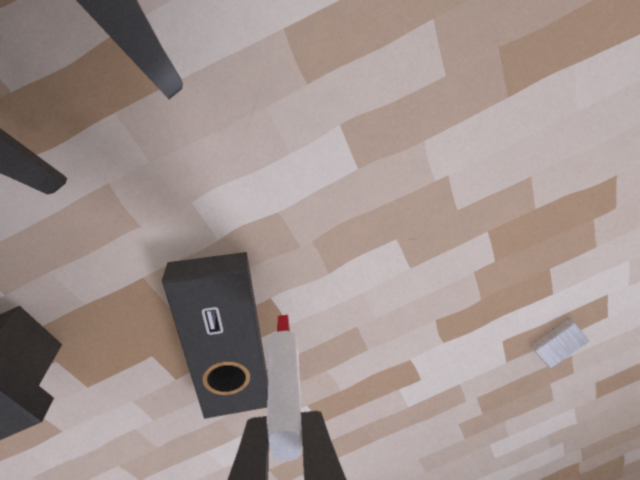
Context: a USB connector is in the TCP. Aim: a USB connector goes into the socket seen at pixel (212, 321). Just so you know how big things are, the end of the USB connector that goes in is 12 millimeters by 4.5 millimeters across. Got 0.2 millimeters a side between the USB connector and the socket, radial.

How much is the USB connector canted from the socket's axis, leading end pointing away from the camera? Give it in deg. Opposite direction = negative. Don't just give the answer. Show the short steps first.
Leading end at [284, 325]
50 mm back along its center line: [285, 437]
If it were straight, that would be at [299, 435]
The difference has a component of 1.4 px farther from the camera
At about 2.1 px/mm, that's 1.4 / 2.1 = 0.7 mm
Its tail end leans asin(0.7 / 50) = 1° that way, so its leading end points closer to the camera
Answer: -1
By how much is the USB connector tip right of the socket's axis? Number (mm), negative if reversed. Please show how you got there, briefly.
Leading end at [284, 325], socket at [212, 321]
Gap along the axis ≈ 9.8 mm
Pushed straight in, it lands at [282, 310]
Its miss has a component of 69.6 px right
Scale that way ≈ 2.35 px/mm
Offset = 69.6 / 2.35 = 29.6 mm
Answer: 29.6
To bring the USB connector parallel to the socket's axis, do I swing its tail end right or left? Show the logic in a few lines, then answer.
Leading end at [284, 325]
50 mm back along its center line: [285, 437]
If it were straight, that would be at [299, 435]
The difference has a component of 13.9 px left
At about 3.29 px/mm, that's 13.9 / 3.29 = 4.2 mm
Its tail end leans asin(4.2 / 50) = 5° that way, so its leading end points right
Answer: Right
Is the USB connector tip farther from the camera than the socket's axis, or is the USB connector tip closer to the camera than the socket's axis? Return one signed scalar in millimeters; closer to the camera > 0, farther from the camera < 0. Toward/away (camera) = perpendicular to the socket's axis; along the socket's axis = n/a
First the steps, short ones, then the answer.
Leading end at [284, 325], socket at [212, 321]
Gap along the axis ≈ 9.8 mm
Pushed straight in, it lands at [282, 310]
Its miss has a component of 6.8 px closer to the camera
Scale that way ≈ 1.81 px/mm
Offset = 6.8 / 1.81 = 3.8 mm
Answer: 3.8
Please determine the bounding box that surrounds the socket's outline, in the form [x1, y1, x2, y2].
[204, 309, 221, 332]
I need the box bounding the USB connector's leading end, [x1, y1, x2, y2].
[277, 314, 290, 336]
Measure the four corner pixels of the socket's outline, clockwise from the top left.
[204, 310], [215, 309], [221, 331], [209, 332]
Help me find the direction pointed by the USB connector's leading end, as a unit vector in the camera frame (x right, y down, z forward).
[-0.09, -0.49, 0.87]
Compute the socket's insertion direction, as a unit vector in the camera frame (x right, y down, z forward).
[-0.17, -0.48, 0.86]
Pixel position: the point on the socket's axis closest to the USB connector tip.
[211, 337]
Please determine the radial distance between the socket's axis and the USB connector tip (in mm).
29.8 mm
